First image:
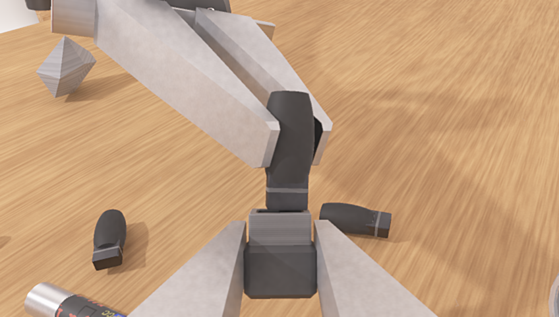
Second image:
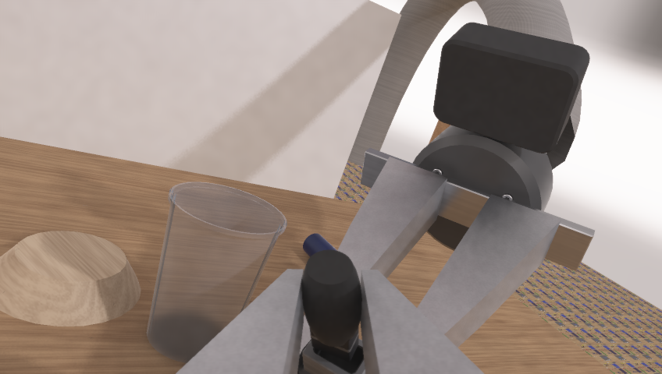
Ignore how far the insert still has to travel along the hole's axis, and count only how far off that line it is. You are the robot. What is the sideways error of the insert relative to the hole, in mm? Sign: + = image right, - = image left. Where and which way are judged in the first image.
+1.9 mm
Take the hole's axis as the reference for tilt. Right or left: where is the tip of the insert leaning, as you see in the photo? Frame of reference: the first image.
left
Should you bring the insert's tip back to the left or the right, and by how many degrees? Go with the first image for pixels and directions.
The right, 2°
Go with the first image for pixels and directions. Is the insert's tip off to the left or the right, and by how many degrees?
The left, 2°
